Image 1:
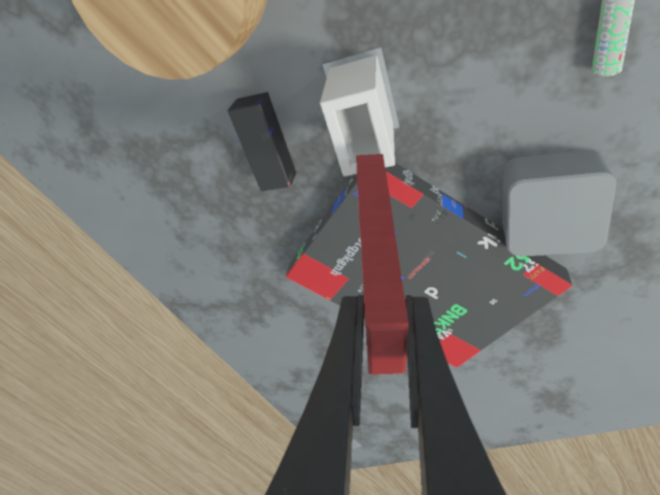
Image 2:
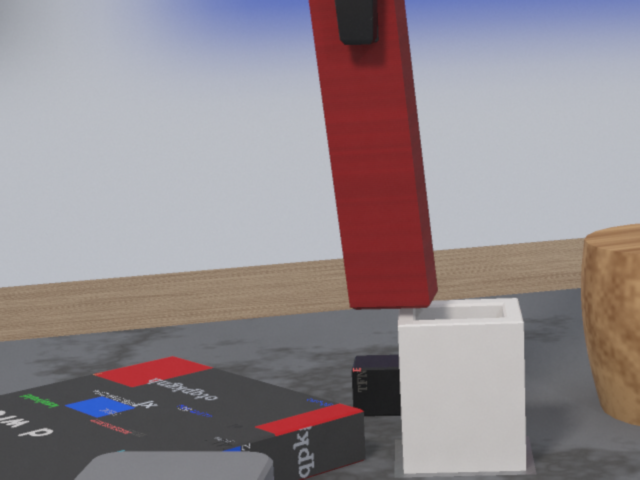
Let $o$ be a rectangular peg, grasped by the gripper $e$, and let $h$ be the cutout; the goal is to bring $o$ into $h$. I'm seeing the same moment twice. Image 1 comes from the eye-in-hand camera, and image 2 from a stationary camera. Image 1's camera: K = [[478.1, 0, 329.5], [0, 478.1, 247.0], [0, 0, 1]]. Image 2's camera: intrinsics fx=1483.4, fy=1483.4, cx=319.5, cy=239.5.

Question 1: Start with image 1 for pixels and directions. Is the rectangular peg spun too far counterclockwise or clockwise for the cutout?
Clockwise
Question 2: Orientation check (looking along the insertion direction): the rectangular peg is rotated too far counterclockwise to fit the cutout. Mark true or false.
False
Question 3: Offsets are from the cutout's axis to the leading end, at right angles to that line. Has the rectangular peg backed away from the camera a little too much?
Yes
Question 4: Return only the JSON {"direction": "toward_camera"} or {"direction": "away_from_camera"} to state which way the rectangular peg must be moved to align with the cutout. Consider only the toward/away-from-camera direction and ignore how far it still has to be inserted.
{"direction": "toward_camera"}
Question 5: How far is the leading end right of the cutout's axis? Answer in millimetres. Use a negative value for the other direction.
5.6
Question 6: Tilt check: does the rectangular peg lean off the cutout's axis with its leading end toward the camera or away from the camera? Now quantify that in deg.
toward, 3°
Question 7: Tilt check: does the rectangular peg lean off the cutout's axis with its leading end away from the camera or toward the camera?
toward
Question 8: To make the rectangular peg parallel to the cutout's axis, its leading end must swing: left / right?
right
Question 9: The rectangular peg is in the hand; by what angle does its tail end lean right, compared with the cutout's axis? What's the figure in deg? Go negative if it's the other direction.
5
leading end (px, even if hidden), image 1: (369, 176)
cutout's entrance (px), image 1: (358, 135)
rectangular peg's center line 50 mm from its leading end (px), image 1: (378, 259)
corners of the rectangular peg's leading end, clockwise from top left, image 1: (358, 156), (380, 154), (380, 195), (360, 196)
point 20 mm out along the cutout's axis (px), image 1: (356, 159)
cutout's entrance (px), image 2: (459, 311)
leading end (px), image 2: (394, 303)
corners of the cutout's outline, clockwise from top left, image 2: (415, 305), (501, 303), (504, 316), (415, 319)
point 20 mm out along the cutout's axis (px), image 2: (457, 238)
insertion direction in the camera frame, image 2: [0.05, 0.97, 0.25]
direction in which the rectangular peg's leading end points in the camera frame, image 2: [0.13, 0.95, 0.30]
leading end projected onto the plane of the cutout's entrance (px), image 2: (395, 313)
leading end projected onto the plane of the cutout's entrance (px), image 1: (370, 172)
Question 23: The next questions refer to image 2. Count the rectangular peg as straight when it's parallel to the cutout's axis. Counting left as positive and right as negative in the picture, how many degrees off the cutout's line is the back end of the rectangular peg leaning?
4°
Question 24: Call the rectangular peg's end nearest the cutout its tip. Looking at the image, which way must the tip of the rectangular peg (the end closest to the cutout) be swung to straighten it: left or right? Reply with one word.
left
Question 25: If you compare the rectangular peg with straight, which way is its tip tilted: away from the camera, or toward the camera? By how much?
Away from the camera, 3 degrees
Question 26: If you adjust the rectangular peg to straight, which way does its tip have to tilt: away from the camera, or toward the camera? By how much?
Toward the camera, 3 degrees
